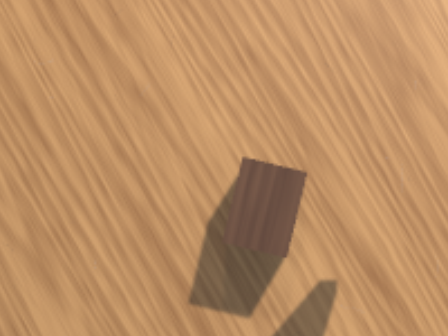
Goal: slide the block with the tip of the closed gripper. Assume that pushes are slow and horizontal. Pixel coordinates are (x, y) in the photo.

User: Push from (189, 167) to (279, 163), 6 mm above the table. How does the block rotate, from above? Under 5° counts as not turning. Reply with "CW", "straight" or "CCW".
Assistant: CW
